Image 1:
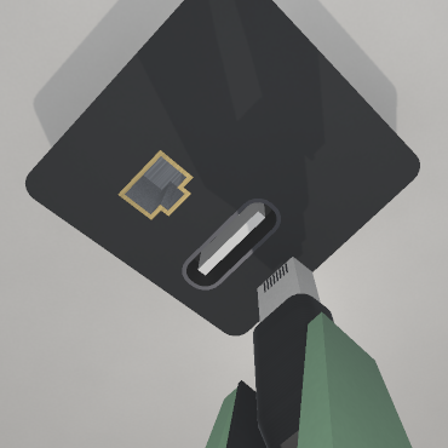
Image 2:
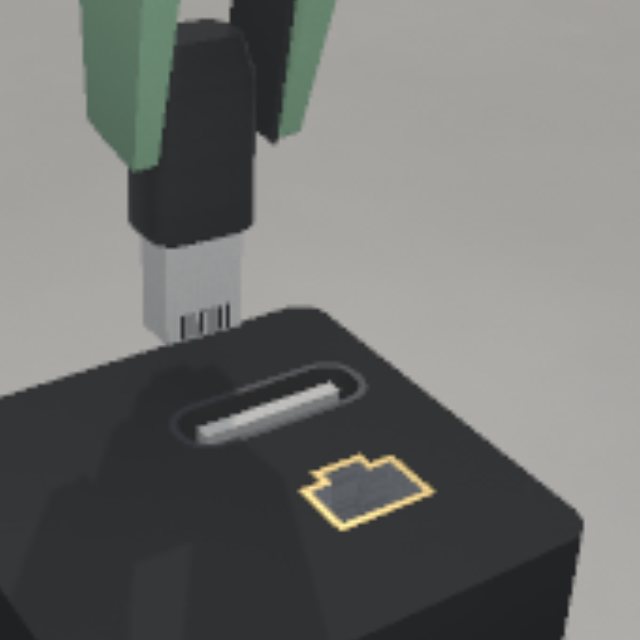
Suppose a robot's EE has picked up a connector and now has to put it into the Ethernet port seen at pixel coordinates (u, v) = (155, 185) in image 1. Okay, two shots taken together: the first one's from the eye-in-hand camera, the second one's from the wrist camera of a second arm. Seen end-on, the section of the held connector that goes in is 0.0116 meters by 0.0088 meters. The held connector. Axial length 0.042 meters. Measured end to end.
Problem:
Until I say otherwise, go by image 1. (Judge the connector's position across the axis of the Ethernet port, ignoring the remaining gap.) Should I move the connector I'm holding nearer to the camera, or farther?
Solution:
I should move it nearer.
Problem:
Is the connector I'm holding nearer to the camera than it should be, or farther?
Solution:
It's farther than it should be.
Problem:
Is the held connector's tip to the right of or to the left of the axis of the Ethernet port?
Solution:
Right
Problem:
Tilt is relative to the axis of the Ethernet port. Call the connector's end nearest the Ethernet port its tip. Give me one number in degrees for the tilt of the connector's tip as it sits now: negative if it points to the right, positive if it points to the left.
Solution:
+2°
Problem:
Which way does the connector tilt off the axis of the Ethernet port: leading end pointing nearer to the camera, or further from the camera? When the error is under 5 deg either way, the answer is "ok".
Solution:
ok
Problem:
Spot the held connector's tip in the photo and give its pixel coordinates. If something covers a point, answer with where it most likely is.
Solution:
x=284, y=279
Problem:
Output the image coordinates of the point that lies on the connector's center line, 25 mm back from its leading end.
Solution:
x=298, y=362
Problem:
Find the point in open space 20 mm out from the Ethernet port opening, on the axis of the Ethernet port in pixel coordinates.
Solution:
x=135, y=225
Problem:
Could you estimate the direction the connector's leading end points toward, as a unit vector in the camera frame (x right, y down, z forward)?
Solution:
[-0.15, -0.40, 0.91]
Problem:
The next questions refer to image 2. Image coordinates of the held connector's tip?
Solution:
x=192, y=326
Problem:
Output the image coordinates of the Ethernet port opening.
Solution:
x=367, y=491
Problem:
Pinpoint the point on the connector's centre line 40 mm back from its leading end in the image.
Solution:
x=190, y=43
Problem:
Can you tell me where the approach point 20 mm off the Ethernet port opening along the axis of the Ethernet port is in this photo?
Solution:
x=375, y=355
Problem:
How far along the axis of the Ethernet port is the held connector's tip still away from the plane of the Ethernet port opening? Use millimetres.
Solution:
7 mm
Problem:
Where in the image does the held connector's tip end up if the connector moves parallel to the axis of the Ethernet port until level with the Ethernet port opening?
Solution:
x=193, y=368
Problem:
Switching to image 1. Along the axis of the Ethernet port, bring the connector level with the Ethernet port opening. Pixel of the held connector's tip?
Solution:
x=282, y=264
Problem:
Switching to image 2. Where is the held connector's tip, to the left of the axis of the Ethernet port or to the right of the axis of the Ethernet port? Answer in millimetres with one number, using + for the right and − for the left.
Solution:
-23
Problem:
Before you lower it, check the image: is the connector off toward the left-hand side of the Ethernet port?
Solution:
Yes
